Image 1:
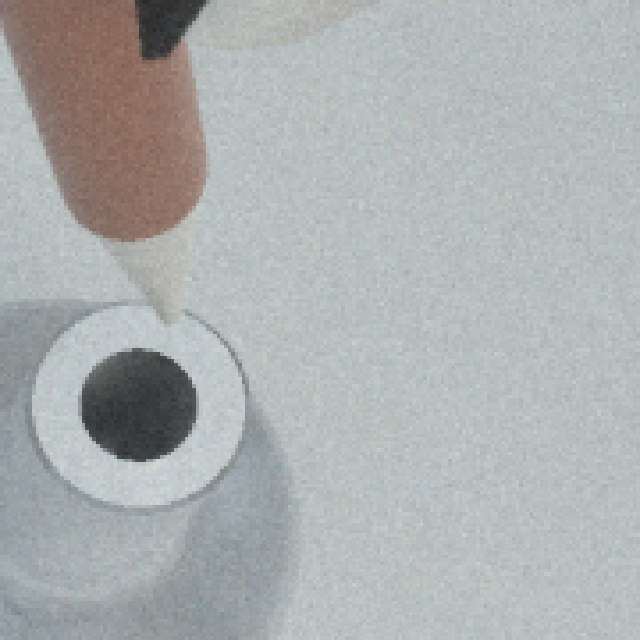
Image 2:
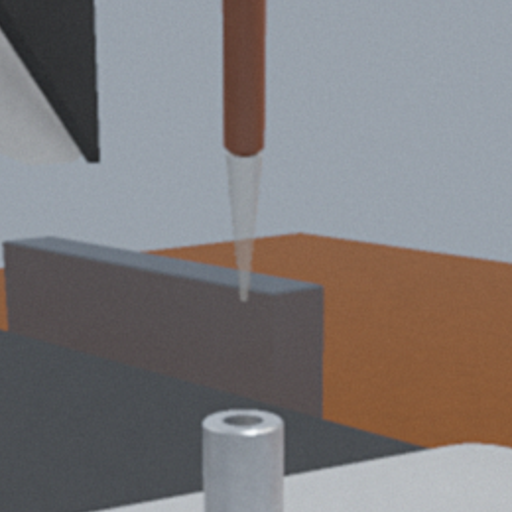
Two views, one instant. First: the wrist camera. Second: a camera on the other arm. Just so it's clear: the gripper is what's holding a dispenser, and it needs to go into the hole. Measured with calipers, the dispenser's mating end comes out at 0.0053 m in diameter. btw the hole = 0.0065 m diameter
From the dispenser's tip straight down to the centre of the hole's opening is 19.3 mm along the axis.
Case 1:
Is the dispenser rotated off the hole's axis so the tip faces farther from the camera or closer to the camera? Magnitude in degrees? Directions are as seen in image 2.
13.8° farther
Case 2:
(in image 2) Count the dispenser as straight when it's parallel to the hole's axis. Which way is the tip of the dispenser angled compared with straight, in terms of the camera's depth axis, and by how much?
Away from the camera, 13.8°
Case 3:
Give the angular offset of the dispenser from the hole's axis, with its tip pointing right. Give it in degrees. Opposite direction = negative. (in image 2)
-0.5
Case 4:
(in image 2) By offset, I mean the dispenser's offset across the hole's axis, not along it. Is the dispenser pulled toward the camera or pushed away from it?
pulled
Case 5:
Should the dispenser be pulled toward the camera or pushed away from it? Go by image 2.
pushed
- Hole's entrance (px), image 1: [138, 405]
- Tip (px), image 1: [171, 315]
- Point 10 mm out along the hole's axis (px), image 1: [170, 357]
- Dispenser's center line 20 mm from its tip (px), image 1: [139, 195]
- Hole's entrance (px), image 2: [242, 420]
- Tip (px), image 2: [243, 299]
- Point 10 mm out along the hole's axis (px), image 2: [242, 357]
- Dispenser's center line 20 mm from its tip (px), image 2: [244, 170]
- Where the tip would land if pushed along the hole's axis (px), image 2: [244, 423]
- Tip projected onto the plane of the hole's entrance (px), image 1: [109, 412]
